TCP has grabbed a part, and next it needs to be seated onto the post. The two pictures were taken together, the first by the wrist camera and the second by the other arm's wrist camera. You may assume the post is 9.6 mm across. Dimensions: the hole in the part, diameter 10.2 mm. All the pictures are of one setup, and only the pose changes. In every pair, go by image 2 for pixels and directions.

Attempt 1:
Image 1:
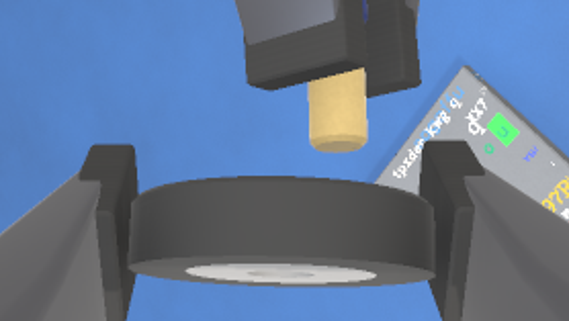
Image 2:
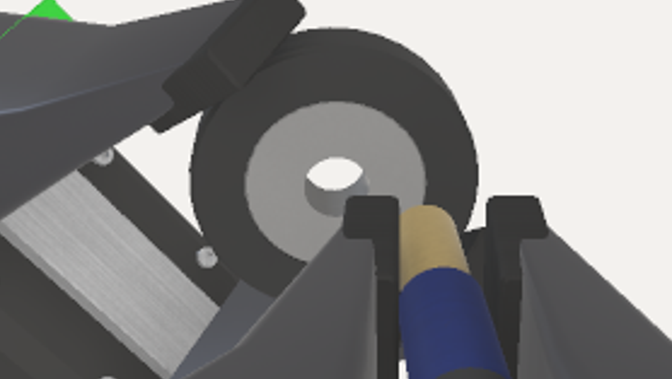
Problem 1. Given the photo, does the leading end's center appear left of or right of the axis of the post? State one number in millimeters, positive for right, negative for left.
-12
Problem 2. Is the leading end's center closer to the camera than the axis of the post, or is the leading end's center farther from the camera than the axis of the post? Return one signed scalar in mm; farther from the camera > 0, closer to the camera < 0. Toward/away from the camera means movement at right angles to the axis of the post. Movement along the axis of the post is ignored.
-4
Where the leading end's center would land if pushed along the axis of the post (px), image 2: (338, 217)
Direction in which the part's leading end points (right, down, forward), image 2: [0.11, 0.46, -0.88]

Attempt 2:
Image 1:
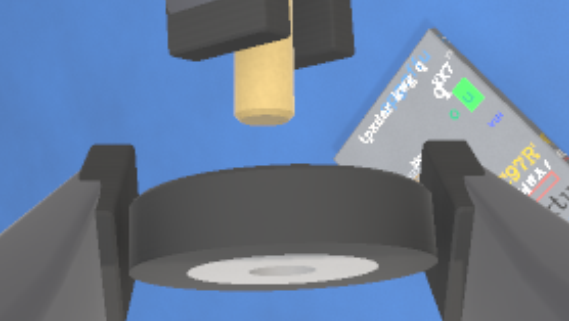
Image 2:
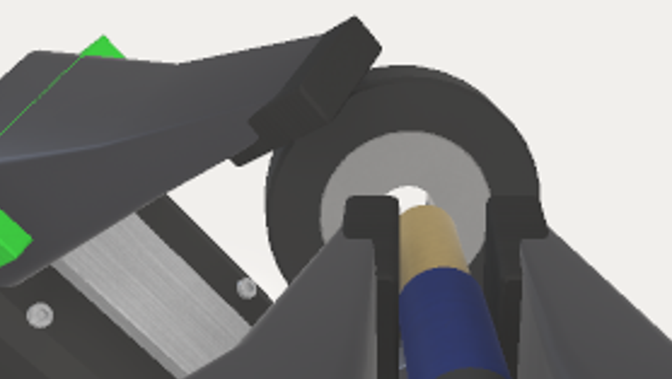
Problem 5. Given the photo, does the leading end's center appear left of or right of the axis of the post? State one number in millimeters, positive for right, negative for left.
-2
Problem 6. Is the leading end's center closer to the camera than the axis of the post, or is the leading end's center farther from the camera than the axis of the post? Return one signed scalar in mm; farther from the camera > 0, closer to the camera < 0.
3
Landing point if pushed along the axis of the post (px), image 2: (414, 253)
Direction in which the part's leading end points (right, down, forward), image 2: [0.15, 0.35, -0.92]

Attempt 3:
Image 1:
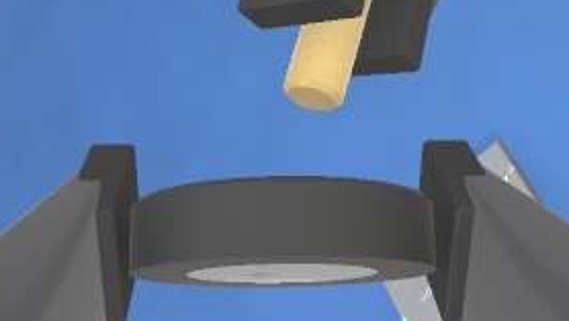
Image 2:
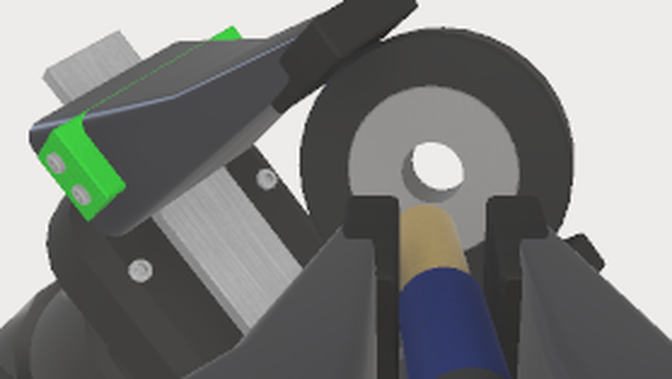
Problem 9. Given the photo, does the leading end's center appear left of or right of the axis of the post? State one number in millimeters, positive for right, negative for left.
4
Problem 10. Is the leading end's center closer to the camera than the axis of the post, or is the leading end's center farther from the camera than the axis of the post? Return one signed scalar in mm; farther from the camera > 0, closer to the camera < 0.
-2
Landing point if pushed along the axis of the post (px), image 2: (444, 215)
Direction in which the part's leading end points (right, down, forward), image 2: [-0.18, 0.27, -0.95]

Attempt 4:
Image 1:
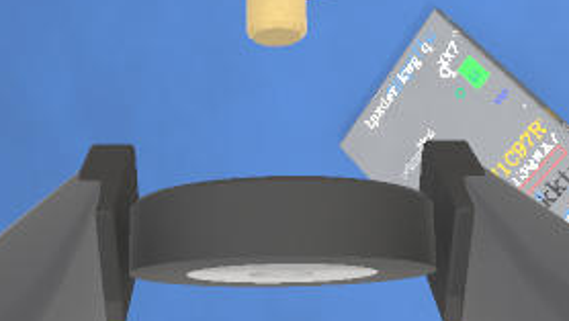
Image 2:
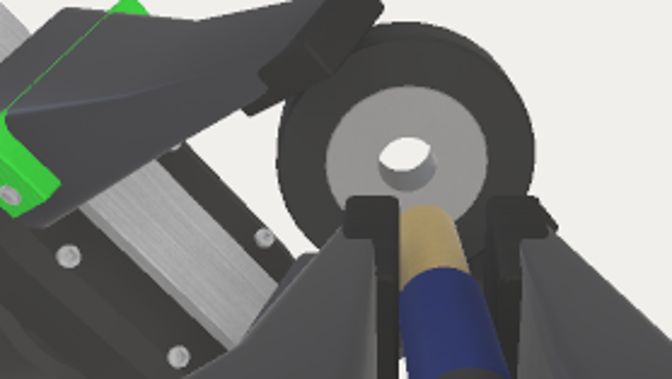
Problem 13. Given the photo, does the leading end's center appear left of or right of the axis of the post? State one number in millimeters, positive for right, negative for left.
0
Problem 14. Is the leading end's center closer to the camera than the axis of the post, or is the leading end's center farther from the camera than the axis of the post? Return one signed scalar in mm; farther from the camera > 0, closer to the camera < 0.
0
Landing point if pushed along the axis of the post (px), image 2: (423, 231)
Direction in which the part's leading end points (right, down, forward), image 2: [0.09, 0.43, -0.90]

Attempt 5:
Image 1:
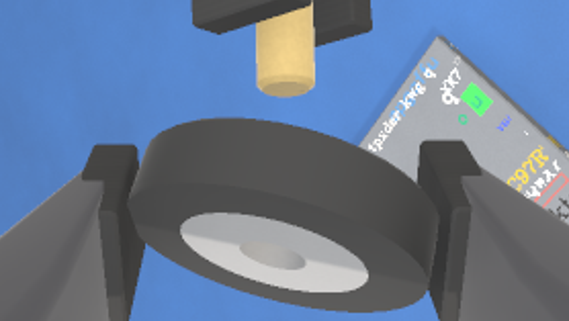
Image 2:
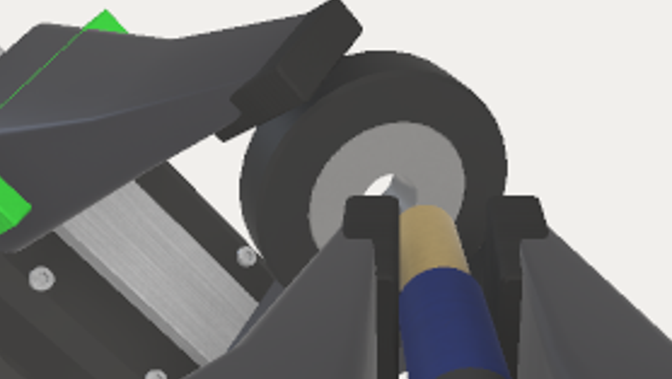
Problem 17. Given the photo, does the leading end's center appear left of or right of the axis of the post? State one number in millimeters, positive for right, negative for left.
-4
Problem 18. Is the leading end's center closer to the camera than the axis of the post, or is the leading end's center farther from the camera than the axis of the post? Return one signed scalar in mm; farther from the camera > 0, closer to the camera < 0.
2
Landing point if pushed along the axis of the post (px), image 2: (398, 250)
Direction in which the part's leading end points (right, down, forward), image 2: [0.41, 0.47, -0.78]

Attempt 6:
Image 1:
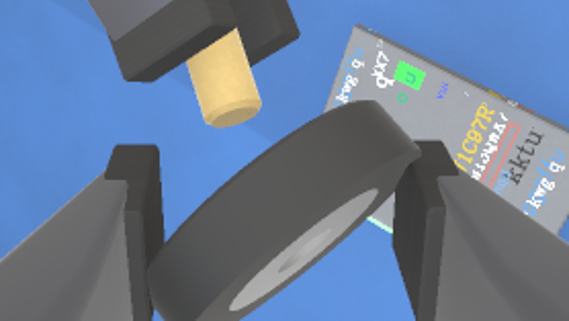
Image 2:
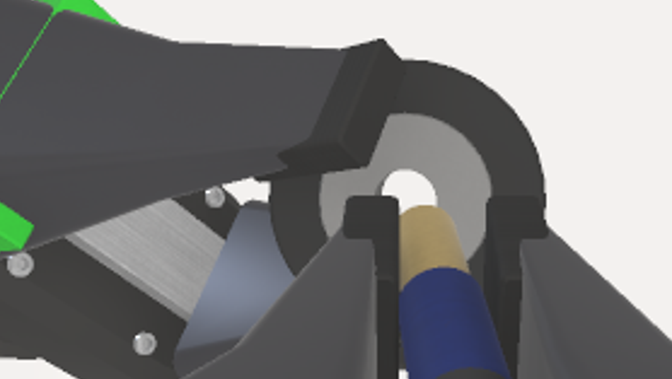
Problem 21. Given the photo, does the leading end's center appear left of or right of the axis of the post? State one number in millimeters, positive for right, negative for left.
-2
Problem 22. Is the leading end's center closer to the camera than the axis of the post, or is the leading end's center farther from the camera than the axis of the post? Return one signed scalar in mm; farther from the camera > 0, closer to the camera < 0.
1
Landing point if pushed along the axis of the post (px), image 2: (413, 239)
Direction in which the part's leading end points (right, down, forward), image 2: [-0.10, 0.13, -0.99]
